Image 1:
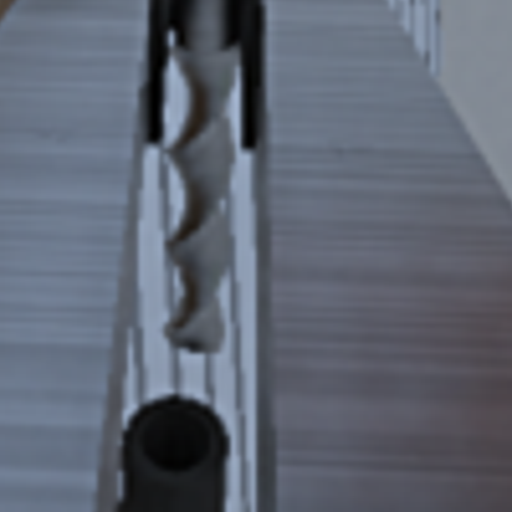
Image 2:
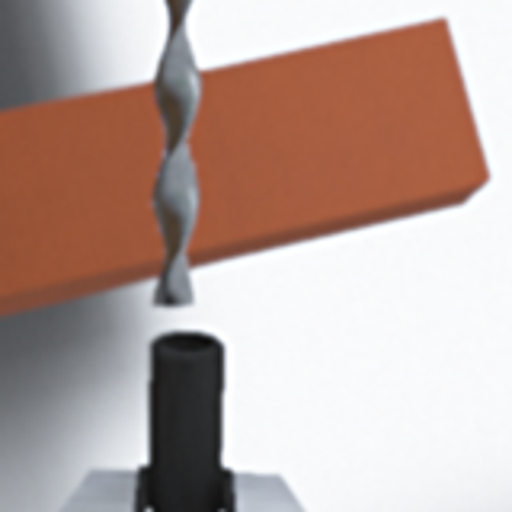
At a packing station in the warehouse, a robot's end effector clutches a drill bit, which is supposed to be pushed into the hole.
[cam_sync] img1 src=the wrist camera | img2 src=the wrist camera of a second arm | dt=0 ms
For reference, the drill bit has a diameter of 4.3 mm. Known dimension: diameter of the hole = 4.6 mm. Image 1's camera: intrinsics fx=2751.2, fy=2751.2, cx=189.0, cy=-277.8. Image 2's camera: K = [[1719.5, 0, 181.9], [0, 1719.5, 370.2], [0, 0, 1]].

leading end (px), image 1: (192, 340)
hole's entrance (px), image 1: (175, 440)
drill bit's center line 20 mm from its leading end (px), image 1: (199, 174)
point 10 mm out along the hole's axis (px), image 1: (178, 363)
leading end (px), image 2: (173, 304)
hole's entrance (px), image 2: (188, 342)
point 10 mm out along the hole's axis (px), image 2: (189, 238)
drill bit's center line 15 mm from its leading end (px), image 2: (175, 150)
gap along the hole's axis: 1 mm
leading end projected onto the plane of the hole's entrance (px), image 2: (173, 313)
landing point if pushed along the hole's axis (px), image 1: (192, 346)
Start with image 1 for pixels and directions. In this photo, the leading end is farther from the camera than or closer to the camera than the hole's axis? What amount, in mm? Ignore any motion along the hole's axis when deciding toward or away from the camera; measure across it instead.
7 mm farther
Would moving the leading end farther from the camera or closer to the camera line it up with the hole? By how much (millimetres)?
7 mm closer
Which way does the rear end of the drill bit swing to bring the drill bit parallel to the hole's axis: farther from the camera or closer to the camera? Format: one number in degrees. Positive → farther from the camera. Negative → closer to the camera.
0
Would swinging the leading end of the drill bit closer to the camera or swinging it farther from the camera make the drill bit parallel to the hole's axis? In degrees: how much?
0°
